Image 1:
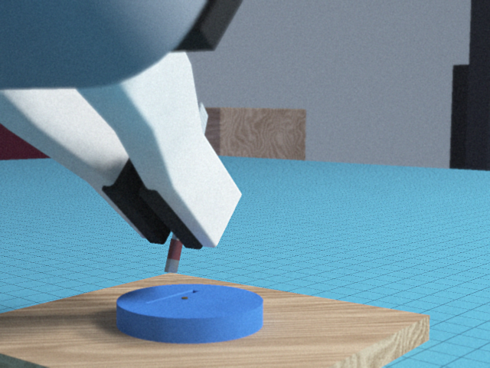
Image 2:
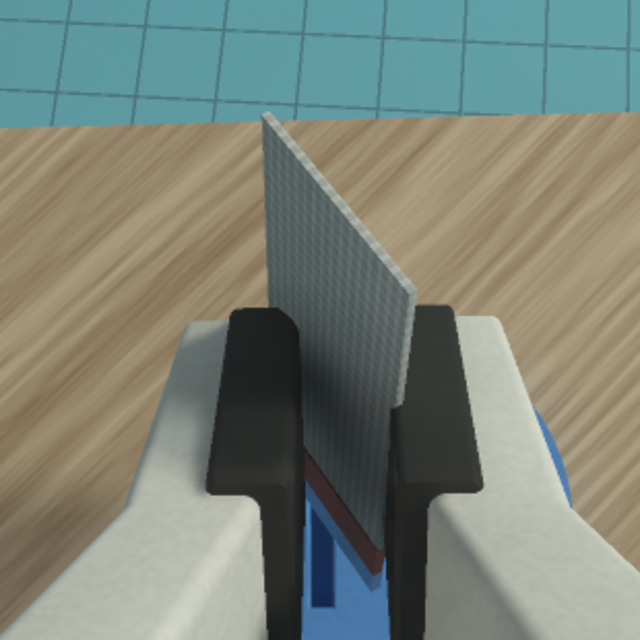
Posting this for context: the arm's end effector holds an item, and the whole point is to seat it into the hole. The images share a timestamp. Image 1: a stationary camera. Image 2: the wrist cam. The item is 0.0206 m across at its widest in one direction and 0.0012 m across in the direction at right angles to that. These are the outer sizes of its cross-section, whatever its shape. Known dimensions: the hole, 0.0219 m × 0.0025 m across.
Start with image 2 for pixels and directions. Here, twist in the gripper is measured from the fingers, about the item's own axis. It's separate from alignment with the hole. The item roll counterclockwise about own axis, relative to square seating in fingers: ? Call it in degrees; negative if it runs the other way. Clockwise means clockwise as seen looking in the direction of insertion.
32
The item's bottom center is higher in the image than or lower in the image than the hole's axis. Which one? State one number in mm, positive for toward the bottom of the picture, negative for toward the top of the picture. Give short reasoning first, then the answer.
Bottom at (324, 515), hole at (321, 512)
Gap along the axis ≈ 8.0 mm
Pushed straight in, it lands at (325, 529)
Its miss has a component of 17.4 px toward the bottom of the picture
Scale that way ≈ 8.51 px/mm
Offset = 17.4 / 8.51 = 2.0 mm
=> 2.0
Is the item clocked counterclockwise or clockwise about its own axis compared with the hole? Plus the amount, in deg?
32 deg counterclockwise
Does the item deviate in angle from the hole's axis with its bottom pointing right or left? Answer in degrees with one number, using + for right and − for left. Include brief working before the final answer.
Bottom at (324, 515)
50 mm back along its center line: (335, 214)
If it were straight, that would be at (311, 370)
The difference has a component of 25.0 px right
At about 13.57 px/mm, that's 25.0 / 13.57 = 1.8 mm
Its tail end leans asin(1.8 / 50) = 2° that way, so its bottom points left
=> -2
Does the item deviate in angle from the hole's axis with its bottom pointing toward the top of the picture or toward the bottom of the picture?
down
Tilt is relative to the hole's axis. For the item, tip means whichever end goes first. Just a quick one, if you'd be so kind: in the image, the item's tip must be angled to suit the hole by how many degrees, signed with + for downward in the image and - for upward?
-15°
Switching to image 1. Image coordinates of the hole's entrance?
(173, 296)
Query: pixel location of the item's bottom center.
(170, 272)
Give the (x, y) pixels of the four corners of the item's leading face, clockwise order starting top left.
(164, 271), (173, 272), (177, 272), (168, 272)
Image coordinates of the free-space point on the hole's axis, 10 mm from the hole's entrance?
(174, 264)
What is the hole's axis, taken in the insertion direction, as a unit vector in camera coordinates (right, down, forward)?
[-0.01, 1.00, 0.09]
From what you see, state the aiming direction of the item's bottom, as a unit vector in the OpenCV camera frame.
[-0.19, 0.98, -0.11]
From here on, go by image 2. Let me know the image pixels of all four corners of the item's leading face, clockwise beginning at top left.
(271, 448), (280, 443), (380, 586), (371, 592)
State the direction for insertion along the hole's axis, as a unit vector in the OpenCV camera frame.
[0.06, 0.29, 0.96]
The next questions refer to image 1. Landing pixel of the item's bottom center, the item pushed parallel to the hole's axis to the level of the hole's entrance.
(170, 298)
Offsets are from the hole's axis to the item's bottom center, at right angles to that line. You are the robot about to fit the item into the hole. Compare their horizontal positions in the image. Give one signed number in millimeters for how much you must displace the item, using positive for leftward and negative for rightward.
-1.0 mm
